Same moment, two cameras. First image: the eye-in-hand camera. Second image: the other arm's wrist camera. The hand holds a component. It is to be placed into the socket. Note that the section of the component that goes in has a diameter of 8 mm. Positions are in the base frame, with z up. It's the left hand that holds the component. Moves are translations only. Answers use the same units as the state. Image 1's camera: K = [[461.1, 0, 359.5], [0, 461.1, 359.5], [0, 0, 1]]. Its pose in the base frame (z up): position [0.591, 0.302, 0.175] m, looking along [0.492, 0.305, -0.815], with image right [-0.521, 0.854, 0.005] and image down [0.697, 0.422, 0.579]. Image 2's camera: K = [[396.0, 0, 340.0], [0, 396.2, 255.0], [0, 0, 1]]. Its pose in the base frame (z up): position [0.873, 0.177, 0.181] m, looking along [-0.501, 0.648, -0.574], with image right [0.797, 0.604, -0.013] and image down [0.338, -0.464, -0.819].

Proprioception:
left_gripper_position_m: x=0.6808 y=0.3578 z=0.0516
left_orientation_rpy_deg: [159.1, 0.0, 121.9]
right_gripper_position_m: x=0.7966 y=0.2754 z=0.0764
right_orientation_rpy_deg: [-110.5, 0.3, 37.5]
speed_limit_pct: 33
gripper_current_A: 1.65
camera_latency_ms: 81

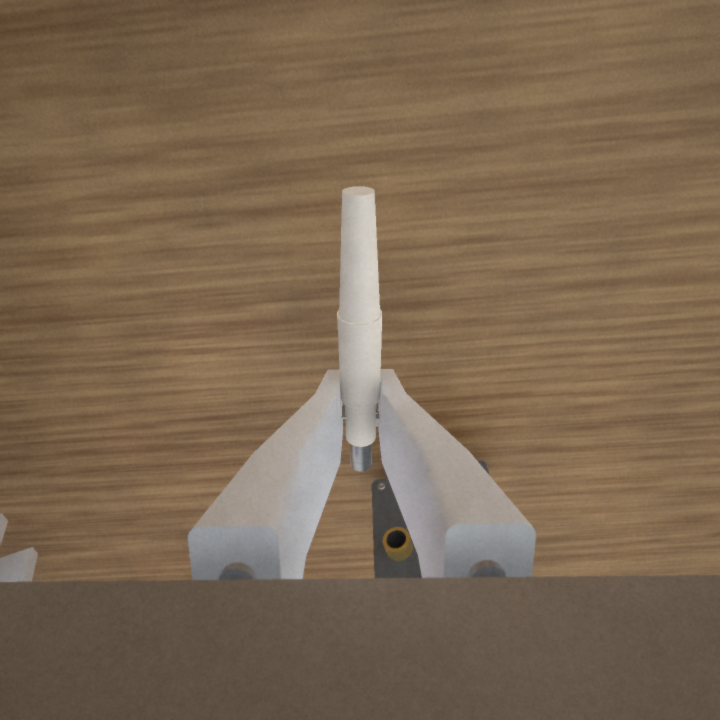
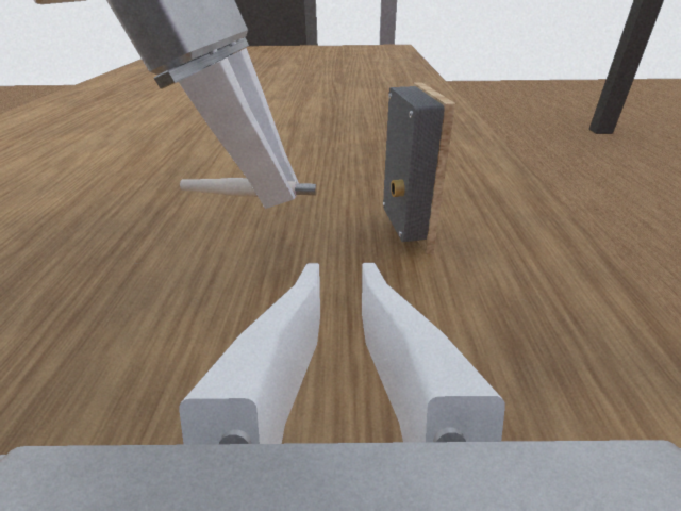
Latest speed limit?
33%
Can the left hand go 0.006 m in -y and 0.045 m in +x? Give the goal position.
x=0.7258 y=0.3518 z=0.0516
